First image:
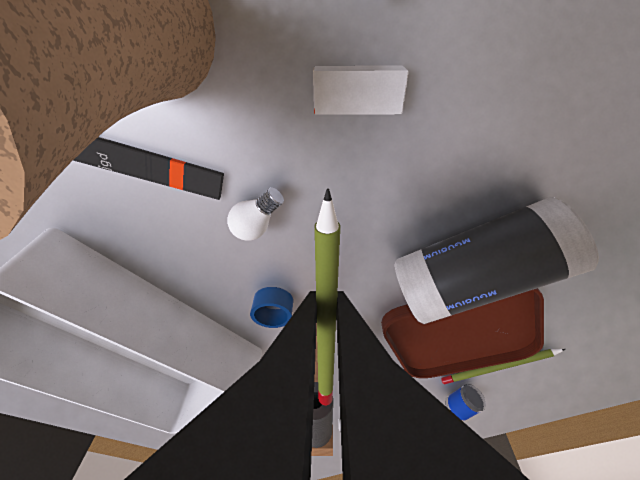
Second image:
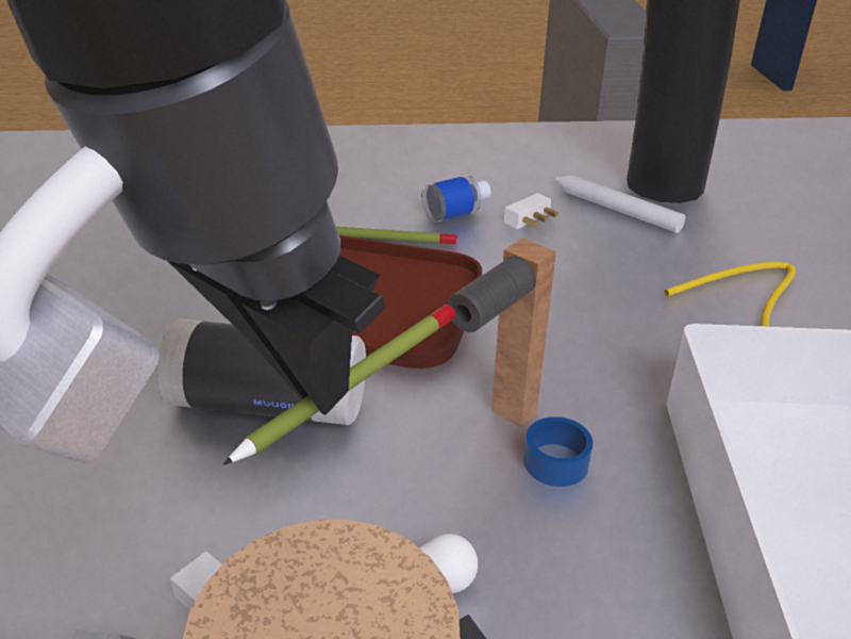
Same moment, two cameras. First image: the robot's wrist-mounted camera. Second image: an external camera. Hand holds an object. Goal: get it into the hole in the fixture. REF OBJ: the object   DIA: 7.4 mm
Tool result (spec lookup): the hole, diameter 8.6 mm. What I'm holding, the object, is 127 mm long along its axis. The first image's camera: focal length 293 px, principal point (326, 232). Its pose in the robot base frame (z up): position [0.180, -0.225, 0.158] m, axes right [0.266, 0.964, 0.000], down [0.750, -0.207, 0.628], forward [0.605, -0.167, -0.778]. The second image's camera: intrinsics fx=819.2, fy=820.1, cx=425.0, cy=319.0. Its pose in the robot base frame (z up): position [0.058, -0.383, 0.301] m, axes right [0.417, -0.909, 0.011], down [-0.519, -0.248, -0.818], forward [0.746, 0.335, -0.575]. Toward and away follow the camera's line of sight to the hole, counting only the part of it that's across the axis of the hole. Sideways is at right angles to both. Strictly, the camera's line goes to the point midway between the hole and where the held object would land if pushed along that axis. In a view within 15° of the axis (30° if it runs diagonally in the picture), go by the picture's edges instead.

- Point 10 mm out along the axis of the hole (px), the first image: (314, 392)
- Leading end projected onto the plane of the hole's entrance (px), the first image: (325, 400)
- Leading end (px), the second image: (450, 311)
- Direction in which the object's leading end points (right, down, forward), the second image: [0.65, -0.43, 0.63]

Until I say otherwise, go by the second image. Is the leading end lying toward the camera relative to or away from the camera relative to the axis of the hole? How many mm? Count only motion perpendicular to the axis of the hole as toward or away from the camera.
Away, 3.5 mm
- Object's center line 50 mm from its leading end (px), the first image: (326, 348)
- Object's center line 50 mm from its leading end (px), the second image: (373, 362)
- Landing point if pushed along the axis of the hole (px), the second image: (453, 308)

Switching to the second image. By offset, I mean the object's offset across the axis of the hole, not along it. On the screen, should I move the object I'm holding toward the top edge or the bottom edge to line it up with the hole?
bottom

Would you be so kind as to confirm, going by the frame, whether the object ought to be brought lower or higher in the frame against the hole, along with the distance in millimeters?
Lower, 4.2 mm
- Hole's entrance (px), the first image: (315, 400)
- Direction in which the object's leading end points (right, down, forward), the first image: [-0.01, 0.78, 0.63]

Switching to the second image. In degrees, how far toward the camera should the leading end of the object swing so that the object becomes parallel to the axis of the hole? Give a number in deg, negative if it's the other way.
0
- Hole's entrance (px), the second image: (463, 313)
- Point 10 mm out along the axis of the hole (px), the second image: (449, 323)
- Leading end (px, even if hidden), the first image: (325, 398)
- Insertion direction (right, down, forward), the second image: [0.64, -0.43, 0.63]
